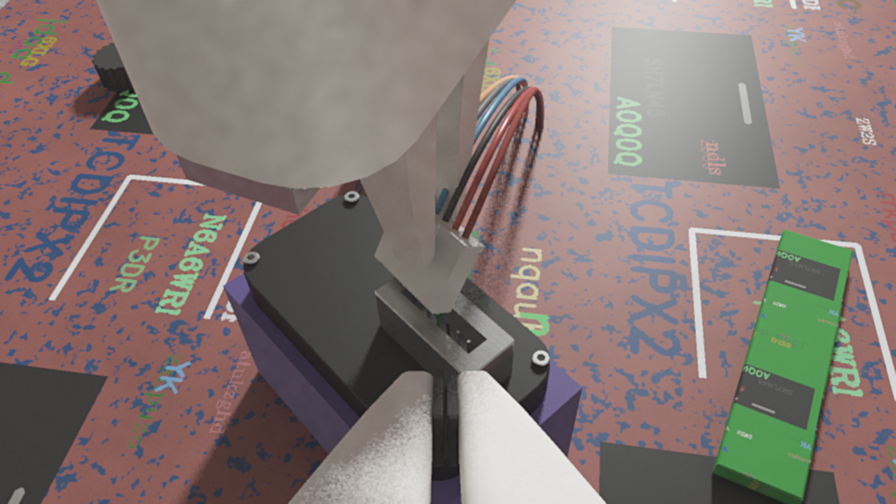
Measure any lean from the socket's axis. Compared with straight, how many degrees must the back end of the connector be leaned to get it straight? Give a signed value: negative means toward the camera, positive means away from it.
-23.0°
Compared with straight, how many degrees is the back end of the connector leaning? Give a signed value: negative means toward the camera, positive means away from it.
+23.0°
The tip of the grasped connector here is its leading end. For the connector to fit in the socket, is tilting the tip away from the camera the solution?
Yes
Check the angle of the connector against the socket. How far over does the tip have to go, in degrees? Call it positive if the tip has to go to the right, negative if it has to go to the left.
+25.9°
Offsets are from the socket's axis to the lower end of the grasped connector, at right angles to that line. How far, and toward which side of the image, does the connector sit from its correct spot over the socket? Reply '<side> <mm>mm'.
left 8.0mm
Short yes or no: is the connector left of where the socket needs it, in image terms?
Yes
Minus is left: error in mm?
-8.0 mm
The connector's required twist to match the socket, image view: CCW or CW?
CCW
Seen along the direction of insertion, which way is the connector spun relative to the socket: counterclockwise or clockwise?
It's spun clockwise.
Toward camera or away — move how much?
9.5 mm toward the camera.
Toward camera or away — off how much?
9.5 mm away from the camera.
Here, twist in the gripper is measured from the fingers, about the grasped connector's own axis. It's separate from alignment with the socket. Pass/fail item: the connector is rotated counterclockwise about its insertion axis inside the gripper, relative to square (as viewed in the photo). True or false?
False
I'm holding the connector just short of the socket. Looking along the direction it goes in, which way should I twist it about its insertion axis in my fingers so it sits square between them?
Counterclockwise
